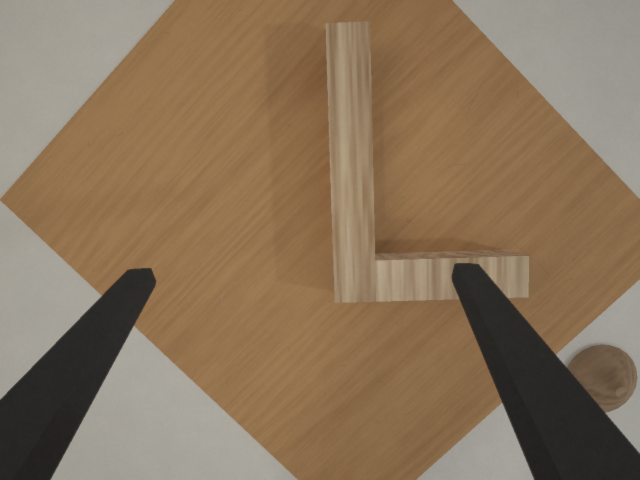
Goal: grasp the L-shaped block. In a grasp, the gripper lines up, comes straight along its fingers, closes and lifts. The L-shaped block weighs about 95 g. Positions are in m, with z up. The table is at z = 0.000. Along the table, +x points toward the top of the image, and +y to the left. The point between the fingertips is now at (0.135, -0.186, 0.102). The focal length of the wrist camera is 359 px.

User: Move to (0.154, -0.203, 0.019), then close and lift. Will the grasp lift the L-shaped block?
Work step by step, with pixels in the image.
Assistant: Open fingertips: (250, 215) and (434, 212)
Their height above the table: 0.019 m
Way in: clear.
The fingers overlap it by 0.013 m from their tips.
Width at the pads: 0.023 m
Once gripped, the pads press on it head-on.
Weight: about 95 g
Center of mass: (384, 207)
The pads can hold that.
Answer: Yes.

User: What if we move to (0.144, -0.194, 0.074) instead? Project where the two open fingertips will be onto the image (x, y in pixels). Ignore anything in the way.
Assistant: (201, 242) and (450, 237)

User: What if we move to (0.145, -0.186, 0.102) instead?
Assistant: (152, 248) and (453, 243)
